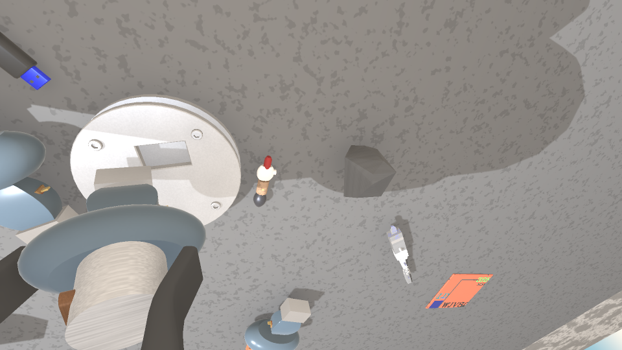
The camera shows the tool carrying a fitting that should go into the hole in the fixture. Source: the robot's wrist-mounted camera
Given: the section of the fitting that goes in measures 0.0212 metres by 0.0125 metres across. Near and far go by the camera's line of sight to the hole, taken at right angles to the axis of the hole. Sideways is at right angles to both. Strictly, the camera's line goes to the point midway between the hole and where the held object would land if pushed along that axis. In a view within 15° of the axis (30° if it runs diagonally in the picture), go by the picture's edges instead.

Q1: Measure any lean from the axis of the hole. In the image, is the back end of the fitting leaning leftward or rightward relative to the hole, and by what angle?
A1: Rightward, 12°

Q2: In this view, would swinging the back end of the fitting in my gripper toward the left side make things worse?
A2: No

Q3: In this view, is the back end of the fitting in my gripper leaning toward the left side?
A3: No

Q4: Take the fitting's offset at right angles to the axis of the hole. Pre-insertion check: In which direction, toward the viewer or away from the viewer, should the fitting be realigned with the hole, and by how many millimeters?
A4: Toward the viewer, 13.4 mm

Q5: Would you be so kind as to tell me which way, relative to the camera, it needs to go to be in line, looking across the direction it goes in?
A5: Toward the camera

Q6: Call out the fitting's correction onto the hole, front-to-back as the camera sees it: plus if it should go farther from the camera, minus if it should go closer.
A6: -13.4 mm

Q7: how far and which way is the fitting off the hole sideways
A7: 11.0 mm left

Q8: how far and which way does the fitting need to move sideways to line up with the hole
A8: 11.0 mm right

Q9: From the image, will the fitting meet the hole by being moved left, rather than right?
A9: No

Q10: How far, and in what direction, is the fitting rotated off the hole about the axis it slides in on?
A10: 12 degrees clockwise

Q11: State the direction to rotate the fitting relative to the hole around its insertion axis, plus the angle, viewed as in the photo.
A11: counterclockwise, 12°

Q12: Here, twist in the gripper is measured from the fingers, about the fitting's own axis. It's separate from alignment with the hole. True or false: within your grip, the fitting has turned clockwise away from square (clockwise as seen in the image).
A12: True

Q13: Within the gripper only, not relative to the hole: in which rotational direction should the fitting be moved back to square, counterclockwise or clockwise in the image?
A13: Counterclockwise

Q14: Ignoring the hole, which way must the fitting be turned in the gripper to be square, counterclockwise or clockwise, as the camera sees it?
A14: It must be turned counterclockwise in the gripper.

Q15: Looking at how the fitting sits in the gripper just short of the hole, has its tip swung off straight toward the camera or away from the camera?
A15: Its tip has swung 9° away from the camera.

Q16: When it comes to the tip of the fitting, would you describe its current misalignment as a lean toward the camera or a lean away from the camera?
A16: Away
